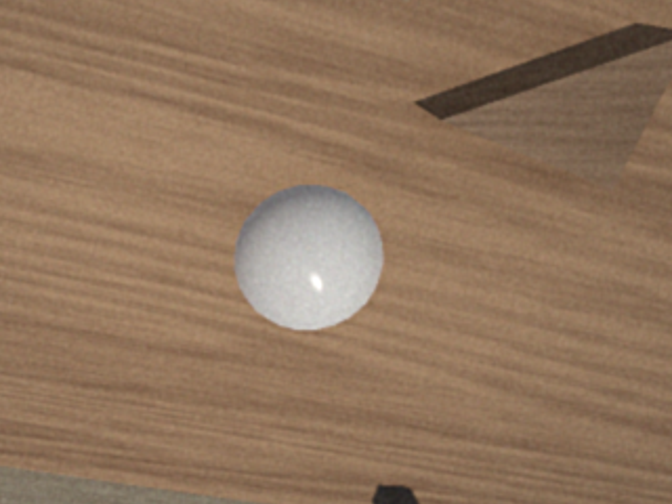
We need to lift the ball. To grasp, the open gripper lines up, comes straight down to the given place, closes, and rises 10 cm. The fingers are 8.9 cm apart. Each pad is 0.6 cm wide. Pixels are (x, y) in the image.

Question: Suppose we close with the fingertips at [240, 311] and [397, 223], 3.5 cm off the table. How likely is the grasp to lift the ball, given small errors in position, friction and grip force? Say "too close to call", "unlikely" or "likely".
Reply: likely
